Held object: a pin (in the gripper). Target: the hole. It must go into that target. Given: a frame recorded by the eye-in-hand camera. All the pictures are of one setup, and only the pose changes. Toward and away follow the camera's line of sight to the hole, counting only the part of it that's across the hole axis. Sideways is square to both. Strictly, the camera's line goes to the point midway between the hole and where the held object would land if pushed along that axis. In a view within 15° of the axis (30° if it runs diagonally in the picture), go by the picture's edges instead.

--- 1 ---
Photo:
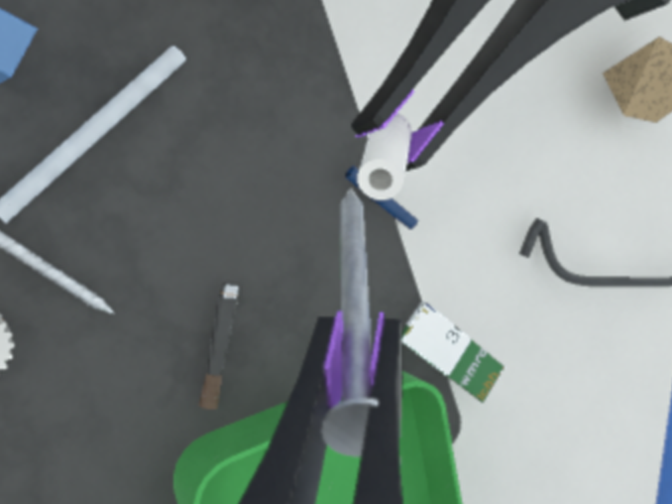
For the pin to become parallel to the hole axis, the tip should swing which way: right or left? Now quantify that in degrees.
9° right
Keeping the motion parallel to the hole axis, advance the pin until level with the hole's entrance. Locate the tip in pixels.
(353,180)
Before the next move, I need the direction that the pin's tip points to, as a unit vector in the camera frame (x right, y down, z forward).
[-0.11, -0.51, 0.85]
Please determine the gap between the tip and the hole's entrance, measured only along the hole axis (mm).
5

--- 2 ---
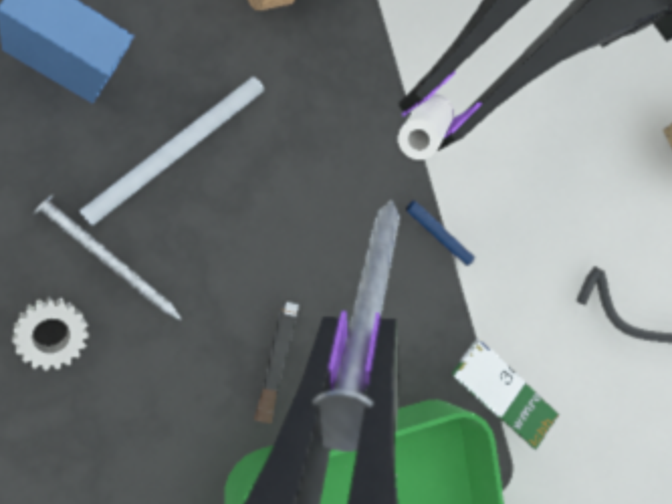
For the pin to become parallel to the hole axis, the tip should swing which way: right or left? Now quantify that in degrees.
8° right
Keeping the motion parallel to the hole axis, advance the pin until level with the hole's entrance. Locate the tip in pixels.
(409,168)
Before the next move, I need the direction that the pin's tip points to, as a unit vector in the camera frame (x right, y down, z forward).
[0.05, -0.46, 0.89]
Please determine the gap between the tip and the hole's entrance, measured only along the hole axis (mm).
26

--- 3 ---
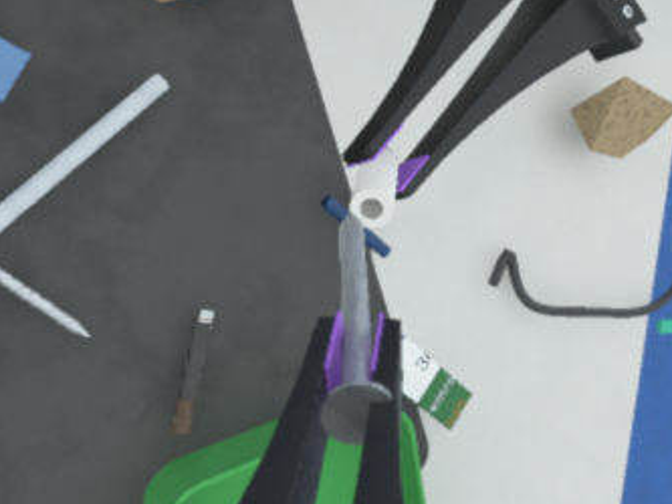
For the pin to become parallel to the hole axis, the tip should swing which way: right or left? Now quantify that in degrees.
6° right
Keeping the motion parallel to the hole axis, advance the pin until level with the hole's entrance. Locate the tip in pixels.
(355,195)
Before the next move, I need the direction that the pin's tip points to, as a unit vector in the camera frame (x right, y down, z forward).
[-0.11, -0.40, 0.91]
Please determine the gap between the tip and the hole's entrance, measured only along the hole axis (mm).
10

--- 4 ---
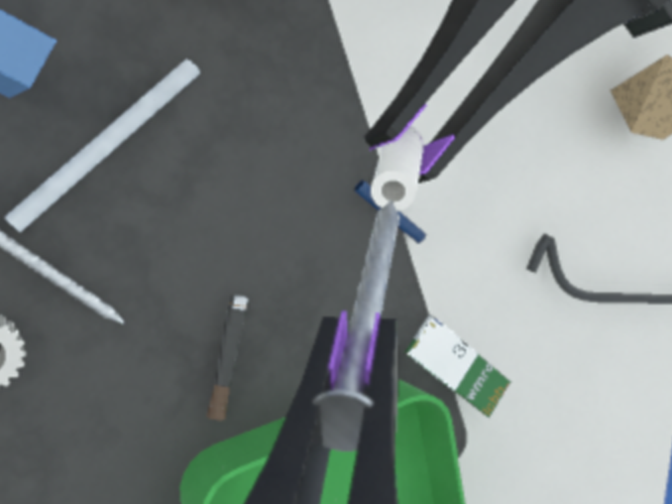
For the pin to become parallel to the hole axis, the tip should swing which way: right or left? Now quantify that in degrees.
0°
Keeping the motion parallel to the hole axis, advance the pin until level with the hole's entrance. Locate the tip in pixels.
(393,191)
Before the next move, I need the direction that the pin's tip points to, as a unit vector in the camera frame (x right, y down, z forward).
[0.05, -0.46, 0.89]
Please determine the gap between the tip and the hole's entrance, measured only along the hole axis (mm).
6

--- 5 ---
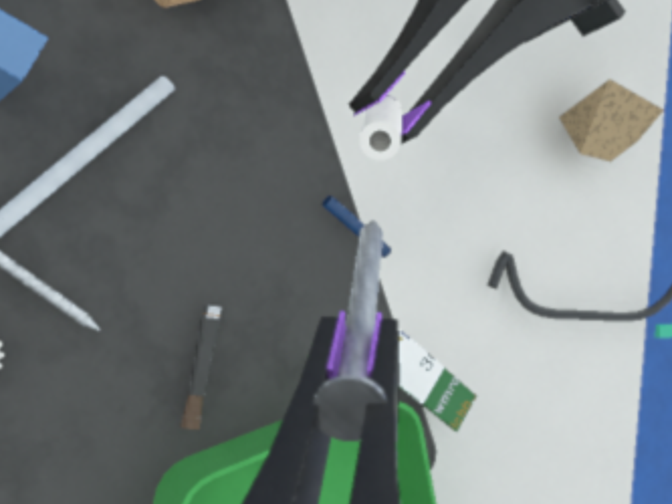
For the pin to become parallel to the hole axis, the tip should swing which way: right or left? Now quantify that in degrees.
0°
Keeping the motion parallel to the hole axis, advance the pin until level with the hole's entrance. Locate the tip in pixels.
(378,181)
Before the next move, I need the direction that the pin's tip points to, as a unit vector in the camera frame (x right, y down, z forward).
[-0.02, -0.37, 0.93]
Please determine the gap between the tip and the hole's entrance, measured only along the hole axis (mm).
29

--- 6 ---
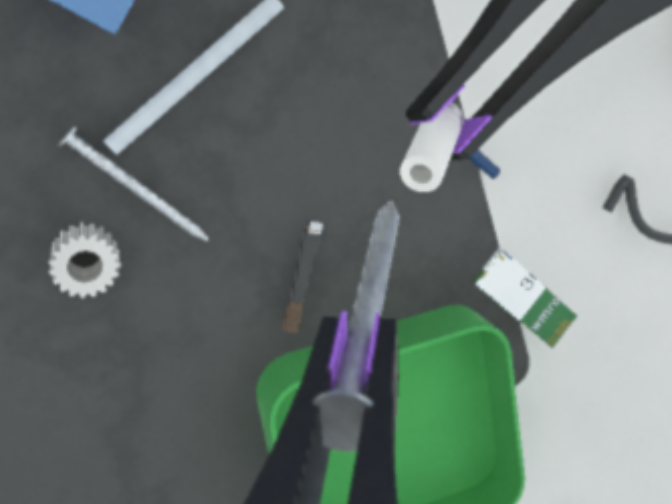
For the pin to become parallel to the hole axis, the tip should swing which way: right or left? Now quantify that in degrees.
6° right
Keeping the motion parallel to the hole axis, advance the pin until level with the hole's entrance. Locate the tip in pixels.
(408,163)
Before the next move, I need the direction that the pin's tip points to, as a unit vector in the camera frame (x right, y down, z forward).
[0.05, -0.46, 0.89]
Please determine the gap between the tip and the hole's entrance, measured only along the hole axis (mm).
18
